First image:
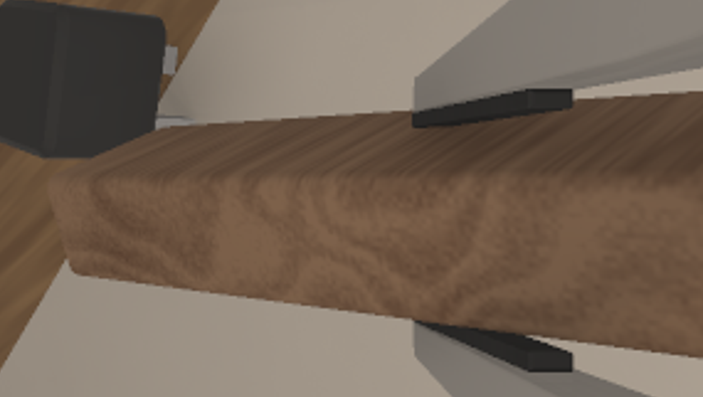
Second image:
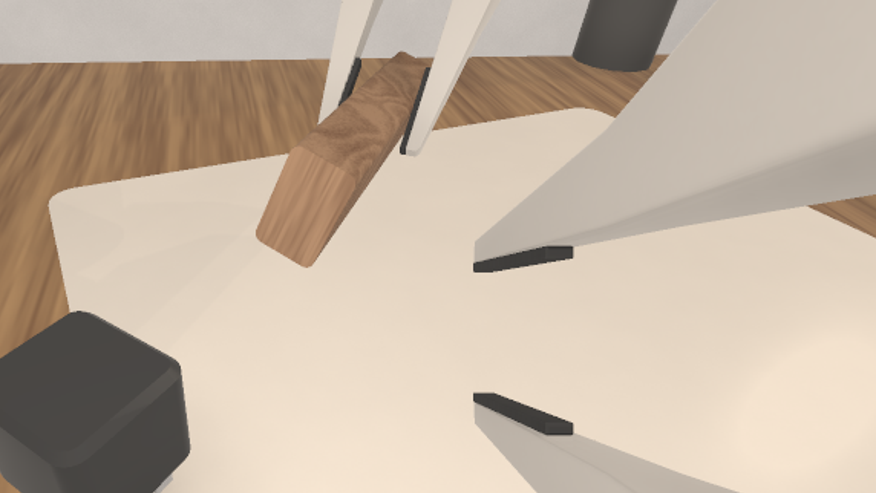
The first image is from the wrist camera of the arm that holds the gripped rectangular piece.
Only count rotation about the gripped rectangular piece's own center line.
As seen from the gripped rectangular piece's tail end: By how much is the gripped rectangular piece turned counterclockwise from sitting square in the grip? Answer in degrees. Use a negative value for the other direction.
20
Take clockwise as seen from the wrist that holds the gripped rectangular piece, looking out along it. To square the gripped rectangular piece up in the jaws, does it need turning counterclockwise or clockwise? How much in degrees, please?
Clockwise, 20°
